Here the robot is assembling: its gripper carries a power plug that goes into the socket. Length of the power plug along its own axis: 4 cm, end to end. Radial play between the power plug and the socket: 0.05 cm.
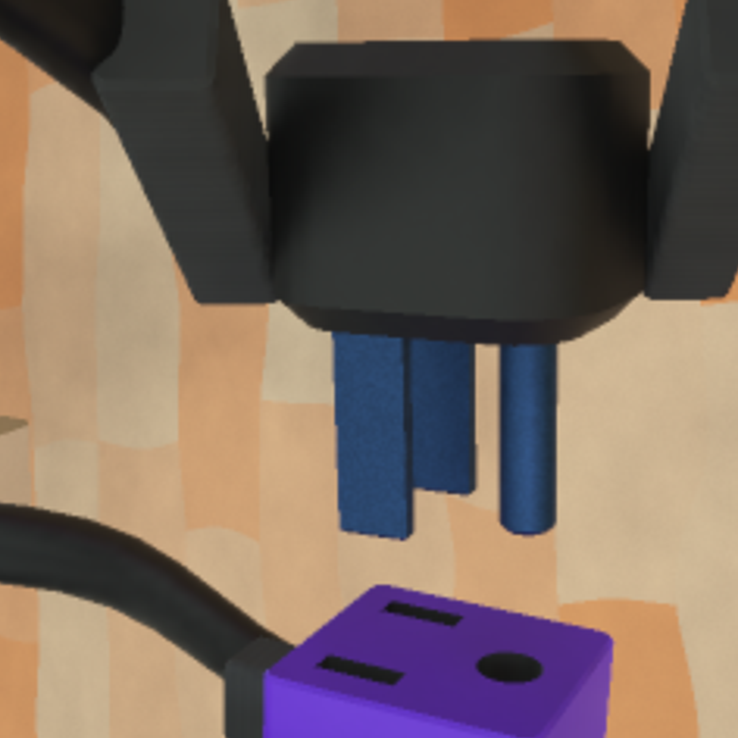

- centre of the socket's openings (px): (446, 652)
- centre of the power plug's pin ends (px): (464, 519)
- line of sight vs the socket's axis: 64°
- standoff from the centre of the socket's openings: 12 mm
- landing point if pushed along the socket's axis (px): (457, 641)

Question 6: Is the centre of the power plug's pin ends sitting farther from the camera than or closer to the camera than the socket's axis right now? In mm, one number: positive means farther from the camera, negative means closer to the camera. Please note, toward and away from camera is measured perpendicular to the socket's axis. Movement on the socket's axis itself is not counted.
2

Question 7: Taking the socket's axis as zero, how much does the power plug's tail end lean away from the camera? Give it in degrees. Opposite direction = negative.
1

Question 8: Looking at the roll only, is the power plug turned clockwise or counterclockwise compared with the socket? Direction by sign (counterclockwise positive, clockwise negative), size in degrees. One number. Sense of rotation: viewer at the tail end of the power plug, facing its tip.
-2

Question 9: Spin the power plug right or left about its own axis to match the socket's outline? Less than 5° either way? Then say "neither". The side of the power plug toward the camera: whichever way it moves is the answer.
neither

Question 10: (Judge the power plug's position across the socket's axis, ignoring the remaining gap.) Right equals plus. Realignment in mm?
-1 mm

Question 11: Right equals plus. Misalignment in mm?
1 mm

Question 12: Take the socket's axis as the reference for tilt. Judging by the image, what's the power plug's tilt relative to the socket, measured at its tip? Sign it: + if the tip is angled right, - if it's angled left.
4°

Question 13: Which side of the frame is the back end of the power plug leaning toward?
Left
